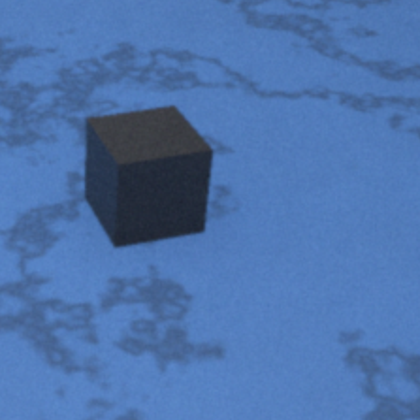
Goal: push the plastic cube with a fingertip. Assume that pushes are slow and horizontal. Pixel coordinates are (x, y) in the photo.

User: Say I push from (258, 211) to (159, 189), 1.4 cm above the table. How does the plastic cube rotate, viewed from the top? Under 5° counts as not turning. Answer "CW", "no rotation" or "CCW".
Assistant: CW
